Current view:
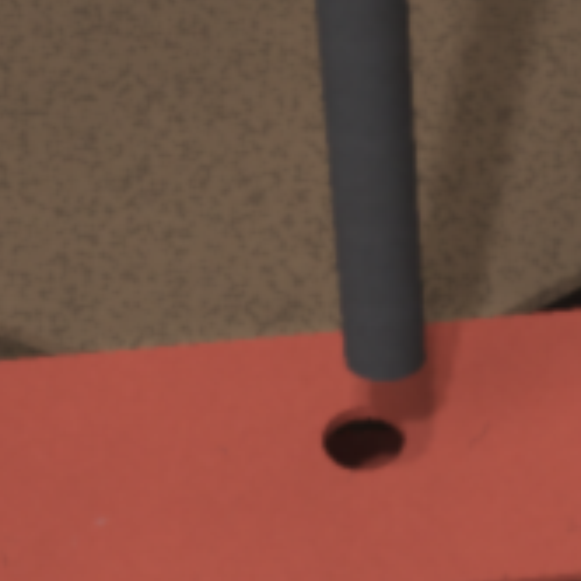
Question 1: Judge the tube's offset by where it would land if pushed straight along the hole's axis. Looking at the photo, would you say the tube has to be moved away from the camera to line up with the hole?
Yes
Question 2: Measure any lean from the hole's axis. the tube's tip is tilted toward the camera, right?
yes
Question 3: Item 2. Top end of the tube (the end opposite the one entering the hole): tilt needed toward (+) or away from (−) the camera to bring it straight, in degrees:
13.1°
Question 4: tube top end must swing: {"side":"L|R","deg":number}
{"side":"L","deg":2.2}
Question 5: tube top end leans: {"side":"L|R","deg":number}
{"side":"R","deg":2.2}
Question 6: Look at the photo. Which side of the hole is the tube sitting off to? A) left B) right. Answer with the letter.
B
